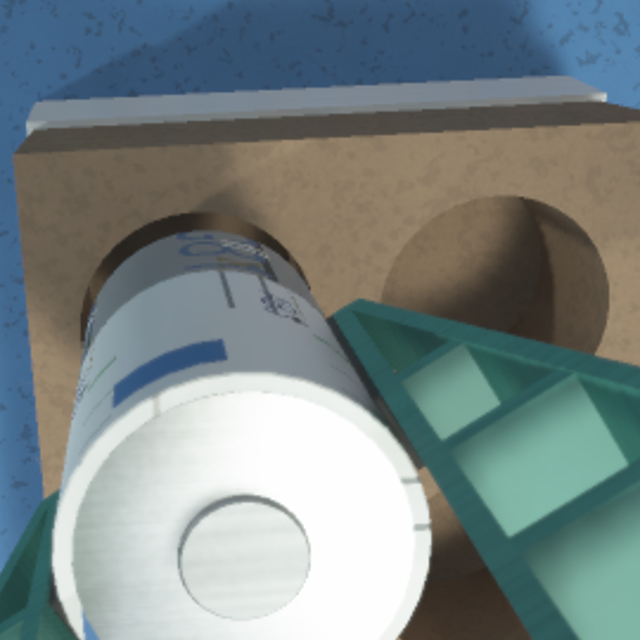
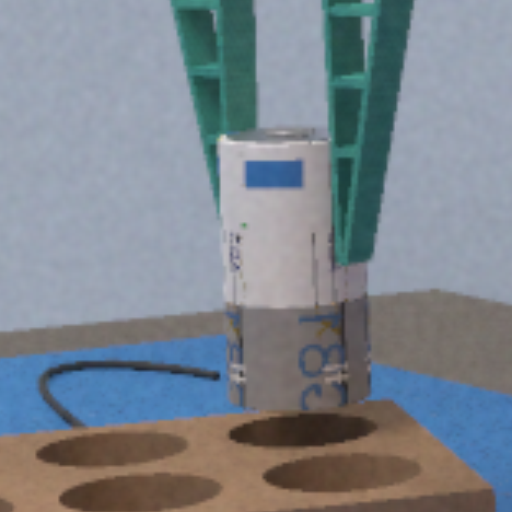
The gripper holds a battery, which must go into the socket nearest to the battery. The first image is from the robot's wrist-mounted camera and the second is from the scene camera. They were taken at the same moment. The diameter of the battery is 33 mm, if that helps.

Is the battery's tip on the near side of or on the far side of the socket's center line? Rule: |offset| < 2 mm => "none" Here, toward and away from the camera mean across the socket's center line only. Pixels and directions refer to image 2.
none

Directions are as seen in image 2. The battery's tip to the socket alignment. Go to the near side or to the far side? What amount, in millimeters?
0 mm
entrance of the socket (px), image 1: (199, 328)
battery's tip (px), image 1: (204, 346)
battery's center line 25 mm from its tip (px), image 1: (216, 409)
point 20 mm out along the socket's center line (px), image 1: (206, 372)
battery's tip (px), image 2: (300, 396)
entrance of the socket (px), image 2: (302, 430)
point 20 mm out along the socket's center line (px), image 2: (298, 345)
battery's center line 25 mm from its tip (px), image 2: (296, 289)
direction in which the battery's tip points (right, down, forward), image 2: [0.03, 1.00, 0.09]
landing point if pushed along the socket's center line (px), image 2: (301, 430)
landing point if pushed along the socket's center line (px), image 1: (201, 330)
